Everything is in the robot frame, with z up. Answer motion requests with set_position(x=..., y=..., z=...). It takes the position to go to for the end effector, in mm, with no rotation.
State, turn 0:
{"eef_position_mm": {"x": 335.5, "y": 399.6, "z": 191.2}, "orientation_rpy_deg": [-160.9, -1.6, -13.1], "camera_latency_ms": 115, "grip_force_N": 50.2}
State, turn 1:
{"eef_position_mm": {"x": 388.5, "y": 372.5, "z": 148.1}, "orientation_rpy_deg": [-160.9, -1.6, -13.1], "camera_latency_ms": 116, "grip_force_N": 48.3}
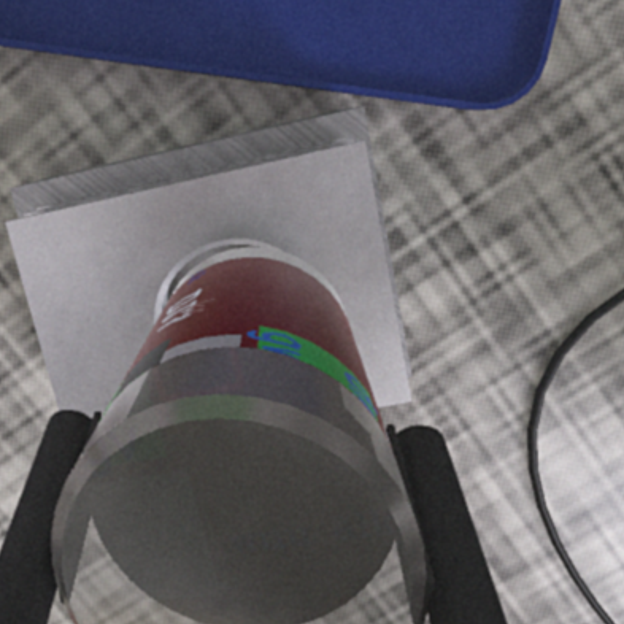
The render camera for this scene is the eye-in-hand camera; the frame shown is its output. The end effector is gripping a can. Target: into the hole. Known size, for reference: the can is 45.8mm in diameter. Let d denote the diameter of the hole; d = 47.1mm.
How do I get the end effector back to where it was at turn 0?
set_position(x=335.5, y=399.6, z=191.2)
